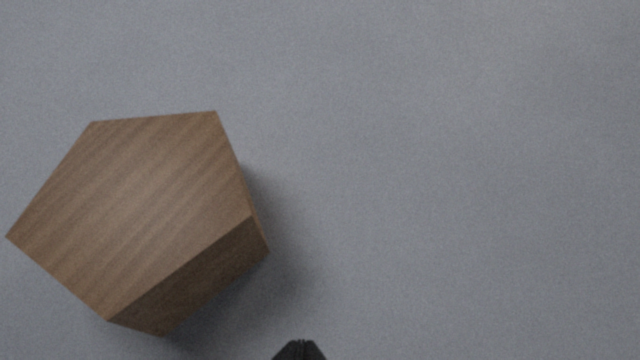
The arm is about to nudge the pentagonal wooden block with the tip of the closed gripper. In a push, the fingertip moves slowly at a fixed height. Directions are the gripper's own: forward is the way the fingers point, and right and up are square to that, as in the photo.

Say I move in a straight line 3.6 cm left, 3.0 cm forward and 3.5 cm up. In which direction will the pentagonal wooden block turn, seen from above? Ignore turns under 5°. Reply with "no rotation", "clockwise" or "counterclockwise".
counterclockwise
